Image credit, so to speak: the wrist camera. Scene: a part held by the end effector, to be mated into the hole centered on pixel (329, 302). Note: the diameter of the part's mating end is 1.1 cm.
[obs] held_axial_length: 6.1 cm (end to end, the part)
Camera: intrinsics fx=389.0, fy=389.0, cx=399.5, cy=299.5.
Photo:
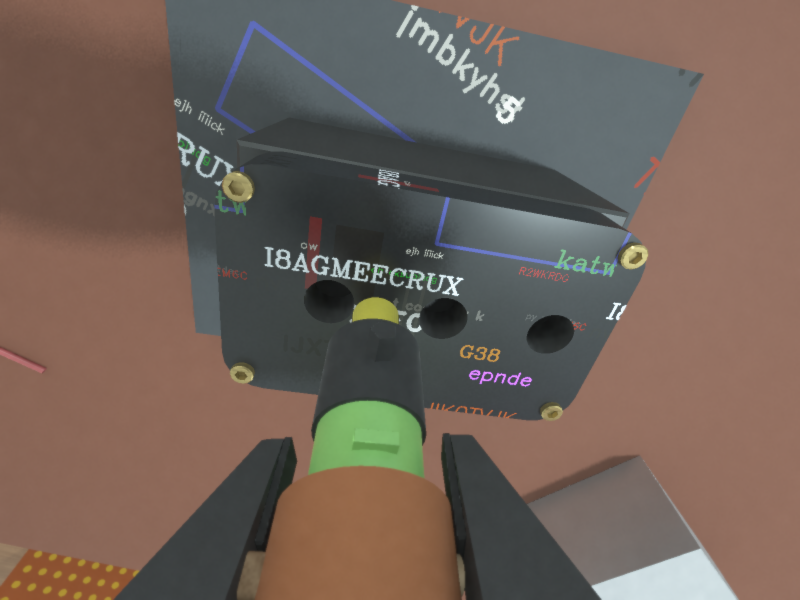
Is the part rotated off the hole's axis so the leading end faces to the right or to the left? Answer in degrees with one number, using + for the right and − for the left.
-0.9
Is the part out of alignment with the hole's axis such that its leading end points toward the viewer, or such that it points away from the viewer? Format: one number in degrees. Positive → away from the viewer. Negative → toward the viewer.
-5.4
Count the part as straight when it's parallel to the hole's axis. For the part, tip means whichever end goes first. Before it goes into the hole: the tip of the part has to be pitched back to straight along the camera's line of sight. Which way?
Away from the lens
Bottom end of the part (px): [375, 315]
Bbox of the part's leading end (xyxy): [354, 297, 397, 332]
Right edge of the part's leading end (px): [397, 318]
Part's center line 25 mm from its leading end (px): [371, 397]
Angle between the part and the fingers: 5.1 deg
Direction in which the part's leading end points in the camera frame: [-0.02, -0.58, 0.81]
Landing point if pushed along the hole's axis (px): [376, 304]
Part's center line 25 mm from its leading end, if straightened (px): [371, 388]
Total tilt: 5.5 deg
